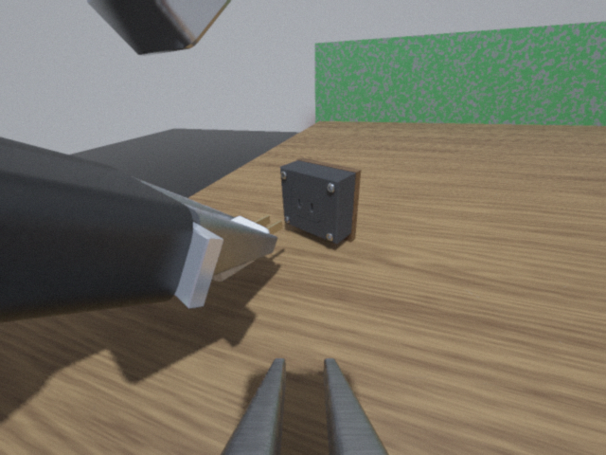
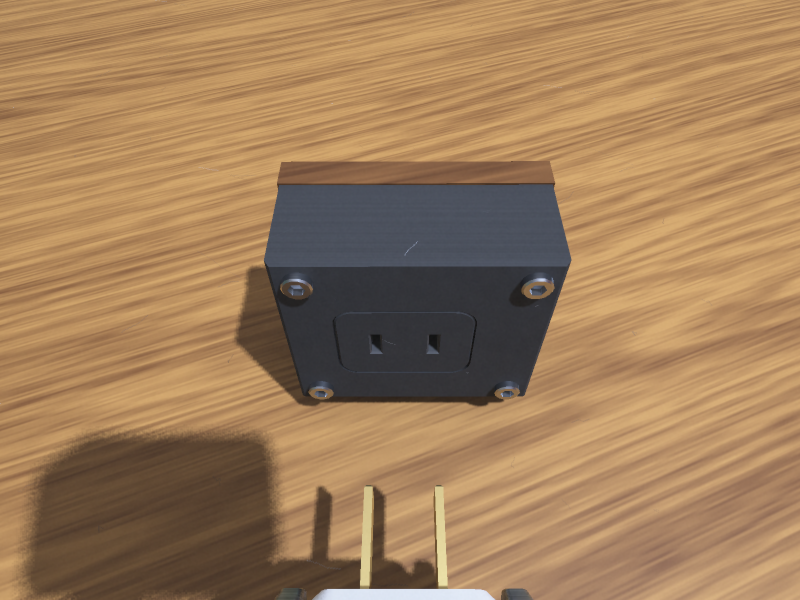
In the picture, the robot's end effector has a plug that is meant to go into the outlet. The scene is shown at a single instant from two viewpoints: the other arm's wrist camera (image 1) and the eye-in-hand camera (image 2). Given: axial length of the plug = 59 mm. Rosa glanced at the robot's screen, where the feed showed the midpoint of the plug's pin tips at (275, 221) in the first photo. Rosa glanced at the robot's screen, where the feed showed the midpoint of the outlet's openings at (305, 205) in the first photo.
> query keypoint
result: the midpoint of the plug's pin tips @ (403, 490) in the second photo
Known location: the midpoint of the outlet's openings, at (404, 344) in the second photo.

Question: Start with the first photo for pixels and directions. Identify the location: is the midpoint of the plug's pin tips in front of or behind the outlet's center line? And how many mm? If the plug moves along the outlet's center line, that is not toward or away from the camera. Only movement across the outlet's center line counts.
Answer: behind, 0.2 mm
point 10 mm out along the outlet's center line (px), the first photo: (296, 210)
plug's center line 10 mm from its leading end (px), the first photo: (265, 227)
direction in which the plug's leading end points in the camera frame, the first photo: [0.65, -0.40, 0.64]
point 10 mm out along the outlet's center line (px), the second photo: (404, 384)
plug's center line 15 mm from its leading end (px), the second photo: (403, 579)
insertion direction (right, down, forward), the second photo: [0.00, -0.79, 0.62]
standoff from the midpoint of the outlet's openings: 32.3 mm
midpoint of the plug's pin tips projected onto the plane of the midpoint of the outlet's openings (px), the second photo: (403, 344)
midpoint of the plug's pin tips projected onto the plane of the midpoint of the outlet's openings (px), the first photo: (304, 205)
